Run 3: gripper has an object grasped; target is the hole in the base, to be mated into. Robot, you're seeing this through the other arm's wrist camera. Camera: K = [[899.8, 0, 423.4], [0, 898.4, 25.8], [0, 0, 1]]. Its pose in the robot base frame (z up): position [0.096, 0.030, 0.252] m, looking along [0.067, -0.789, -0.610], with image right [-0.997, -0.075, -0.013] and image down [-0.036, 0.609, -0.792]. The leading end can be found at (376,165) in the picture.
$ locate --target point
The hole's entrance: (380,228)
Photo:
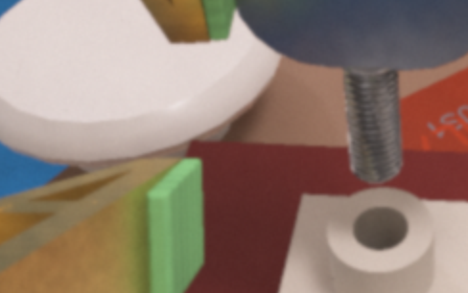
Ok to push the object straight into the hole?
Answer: Yes. It's lined up and straight, so slide it straight in.
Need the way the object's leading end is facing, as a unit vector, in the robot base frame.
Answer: [0.00, 0.00, -1.00]
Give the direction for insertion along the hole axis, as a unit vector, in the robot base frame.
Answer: [0.00, 0.00, -1.00]
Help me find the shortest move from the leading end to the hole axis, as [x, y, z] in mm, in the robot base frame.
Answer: [0.0, 0.0, 0.0]
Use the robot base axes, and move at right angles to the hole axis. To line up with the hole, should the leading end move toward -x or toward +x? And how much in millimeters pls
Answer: 0.0 mm
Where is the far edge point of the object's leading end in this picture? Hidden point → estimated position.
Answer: (375,147)
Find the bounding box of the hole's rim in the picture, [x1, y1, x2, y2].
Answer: [352, 206, 408, 250]
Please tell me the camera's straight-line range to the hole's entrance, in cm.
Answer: 15.0 cm
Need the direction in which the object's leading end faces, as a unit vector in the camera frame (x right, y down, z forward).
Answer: [0.01, 0.79, 0.61]
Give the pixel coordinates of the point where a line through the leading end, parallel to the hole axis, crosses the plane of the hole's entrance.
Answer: (380,228)
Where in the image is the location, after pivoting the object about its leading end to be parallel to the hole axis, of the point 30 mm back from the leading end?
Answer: (366,7)
